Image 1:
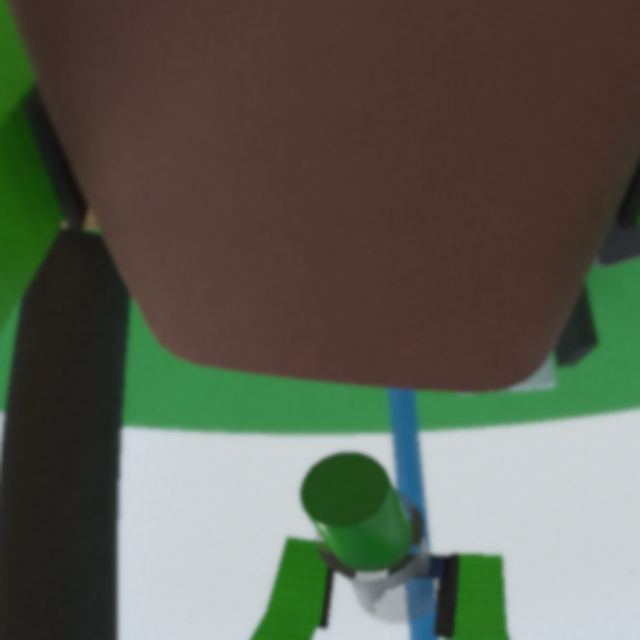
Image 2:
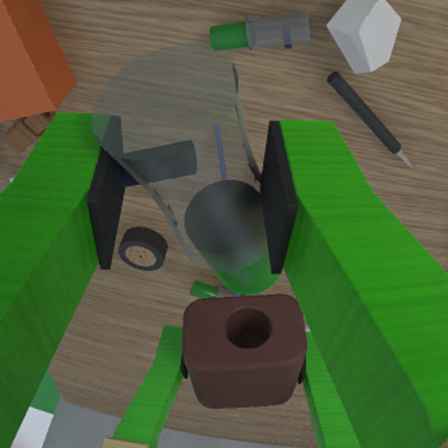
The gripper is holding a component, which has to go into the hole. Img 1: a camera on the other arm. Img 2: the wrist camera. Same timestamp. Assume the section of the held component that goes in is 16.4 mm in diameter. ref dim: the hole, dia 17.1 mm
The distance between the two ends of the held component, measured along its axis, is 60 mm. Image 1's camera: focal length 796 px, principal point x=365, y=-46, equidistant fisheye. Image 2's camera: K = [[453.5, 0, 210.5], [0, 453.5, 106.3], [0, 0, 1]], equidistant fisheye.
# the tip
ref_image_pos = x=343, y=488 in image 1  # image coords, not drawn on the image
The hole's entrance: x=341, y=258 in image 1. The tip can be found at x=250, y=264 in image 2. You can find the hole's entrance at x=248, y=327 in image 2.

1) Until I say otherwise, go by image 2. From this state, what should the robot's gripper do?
Swing the component's tail end 11.7 deg right and 10.5 deg away from the camera, pivoting on its tip. Move the component 12.4 mm away from the camera. Then guide it straight in.
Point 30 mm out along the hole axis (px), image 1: x=345, y=357
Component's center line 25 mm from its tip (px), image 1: x=371, y=535
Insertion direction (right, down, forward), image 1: [0.00, -0.79, -0.62]
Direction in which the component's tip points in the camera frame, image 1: [-0.19, -0.87, -0.45]
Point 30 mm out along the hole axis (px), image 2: x=248, y=287
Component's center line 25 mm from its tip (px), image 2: x=225, y=216
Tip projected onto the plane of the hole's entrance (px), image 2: x=249, y=357
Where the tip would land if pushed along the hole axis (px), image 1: x=331, y=355
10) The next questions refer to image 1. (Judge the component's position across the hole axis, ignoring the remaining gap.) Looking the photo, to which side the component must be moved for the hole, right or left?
Right
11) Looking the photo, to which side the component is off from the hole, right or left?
Left
